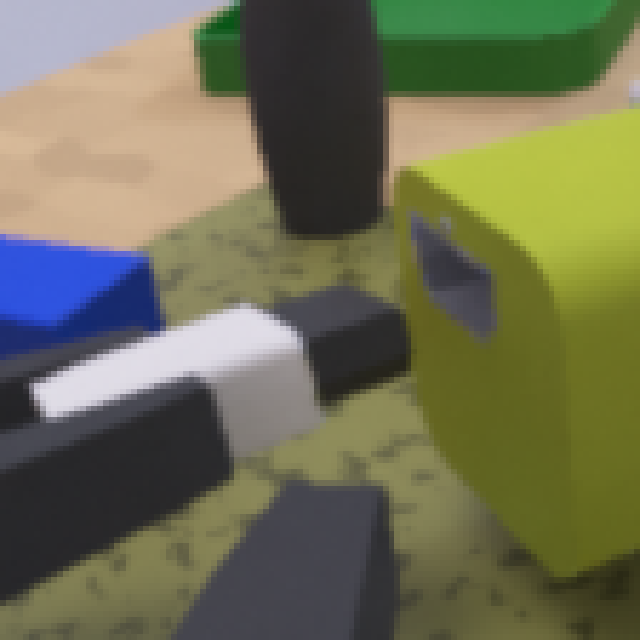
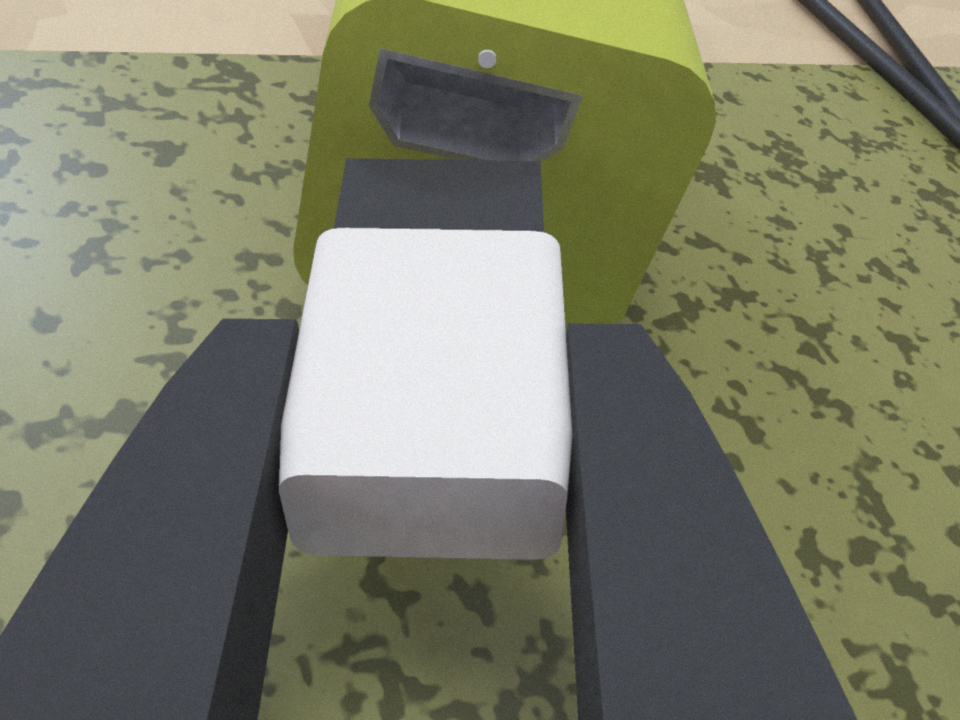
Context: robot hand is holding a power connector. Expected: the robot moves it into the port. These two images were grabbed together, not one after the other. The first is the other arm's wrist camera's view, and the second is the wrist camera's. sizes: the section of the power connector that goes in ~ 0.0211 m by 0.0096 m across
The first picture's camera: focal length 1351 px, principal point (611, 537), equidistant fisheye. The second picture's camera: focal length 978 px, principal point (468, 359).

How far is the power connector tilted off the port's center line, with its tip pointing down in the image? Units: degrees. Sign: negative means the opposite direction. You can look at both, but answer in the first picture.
-1

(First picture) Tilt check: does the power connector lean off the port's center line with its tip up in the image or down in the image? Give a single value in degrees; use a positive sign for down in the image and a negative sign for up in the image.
-1

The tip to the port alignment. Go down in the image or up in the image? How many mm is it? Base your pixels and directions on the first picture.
Up, 3 mm

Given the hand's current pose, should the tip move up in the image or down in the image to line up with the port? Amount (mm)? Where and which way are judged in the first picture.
Up, 3 mm

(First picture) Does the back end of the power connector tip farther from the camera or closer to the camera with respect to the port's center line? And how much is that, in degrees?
Farther, 1 deg

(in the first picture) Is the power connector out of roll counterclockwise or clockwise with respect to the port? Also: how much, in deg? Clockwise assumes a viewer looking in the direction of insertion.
Counterclockwise, 14 deg

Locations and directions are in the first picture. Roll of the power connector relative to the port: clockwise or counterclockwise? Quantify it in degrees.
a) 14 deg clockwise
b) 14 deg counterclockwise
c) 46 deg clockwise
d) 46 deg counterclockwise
b

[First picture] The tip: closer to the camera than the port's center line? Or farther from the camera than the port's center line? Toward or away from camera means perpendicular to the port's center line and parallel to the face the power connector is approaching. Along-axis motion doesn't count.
Farther

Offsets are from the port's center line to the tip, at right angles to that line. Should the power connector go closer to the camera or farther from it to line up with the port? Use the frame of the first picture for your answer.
Closer
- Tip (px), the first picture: (381, 328)
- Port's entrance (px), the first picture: (453, 281)
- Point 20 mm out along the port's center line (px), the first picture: (307, 328)
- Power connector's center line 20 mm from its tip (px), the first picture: (234, 381)
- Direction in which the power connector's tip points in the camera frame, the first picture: [0.84, -0.37, 0.39]
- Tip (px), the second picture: (444, 194)
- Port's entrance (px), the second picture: (470, 117)
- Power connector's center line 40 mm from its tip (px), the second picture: (426, 485)
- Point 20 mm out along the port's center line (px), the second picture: (467, 223)
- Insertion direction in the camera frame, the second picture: [0.02, -0.71, 0.70]
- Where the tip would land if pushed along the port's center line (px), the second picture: (446, 145)
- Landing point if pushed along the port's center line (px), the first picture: (449, 305)
